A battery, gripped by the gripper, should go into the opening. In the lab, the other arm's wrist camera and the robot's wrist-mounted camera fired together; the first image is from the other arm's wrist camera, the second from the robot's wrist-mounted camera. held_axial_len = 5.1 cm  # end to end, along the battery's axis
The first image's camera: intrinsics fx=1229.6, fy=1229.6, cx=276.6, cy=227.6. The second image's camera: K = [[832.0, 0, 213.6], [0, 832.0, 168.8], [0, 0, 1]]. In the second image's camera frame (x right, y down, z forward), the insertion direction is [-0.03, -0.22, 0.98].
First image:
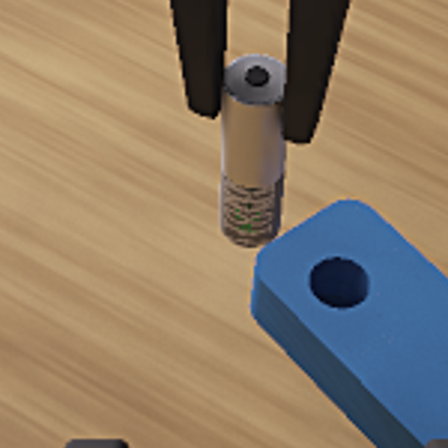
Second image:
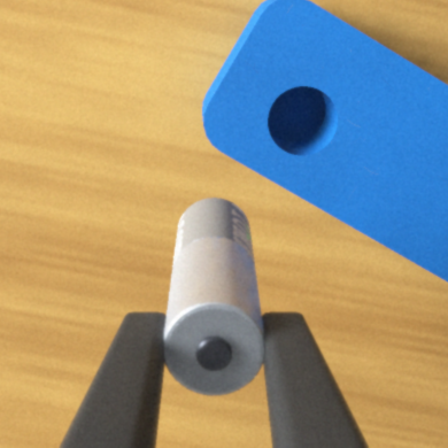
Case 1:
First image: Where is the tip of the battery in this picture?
(250, 223)

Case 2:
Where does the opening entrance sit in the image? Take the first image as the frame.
(339, 282)

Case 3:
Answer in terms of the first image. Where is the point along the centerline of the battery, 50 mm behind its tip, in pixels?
(257, 78)

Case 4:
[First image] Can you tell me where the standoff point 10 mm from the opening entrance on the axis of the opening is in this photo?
(344, 260)

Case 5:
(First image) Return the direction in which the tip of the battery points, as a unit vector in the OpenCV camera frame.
[-0.05, 0.58, 0.81]

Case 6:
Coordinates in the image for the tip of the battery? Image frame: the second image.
(214, 231)

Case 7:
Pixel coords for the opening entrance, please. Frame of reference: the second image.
(302, 121)

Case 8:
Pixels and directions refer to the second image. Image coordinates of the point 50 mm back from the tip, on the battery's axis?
(214, 351)

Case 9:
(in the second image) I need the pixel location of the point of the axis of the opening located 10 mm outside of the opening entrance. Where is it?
(308, 128)

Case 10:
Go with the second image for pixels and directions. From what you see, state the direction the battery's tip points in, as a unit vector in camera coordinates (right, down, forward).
[0.00, -0.26, 0.97]

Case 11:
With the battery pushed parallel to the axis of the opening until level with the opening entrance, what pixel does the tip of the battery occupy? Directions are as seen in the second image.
(209, 189)

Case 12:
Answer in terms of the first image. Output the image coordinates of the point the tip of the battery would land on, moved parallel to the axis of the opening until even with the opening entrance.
(241, 304)

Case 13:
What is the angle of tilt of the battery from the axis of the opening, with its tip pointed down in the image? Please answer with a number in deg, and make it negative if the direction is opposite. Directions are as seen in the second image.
-2

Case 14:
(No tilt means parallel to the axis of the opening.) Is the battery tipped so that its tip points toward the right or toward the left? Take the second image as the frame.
Its tip points toward the right.

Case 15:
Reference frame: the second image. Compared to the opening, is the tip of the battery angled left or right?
Right.

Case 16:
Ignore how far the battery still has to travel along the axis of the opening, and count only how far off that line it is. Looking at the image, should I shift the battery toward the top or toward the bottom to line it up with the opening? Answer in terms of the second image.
Shift it toward the top of the image.

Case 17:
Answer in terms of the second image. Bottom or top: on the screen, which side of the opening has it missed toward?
bottom

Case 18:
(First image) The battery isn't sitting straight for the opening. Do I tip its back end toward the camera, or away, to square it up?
Away

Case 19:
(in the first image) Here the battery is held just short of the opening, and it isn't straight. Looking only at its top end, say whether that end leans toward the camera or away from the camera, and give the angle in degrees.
Toward the camera, 2°
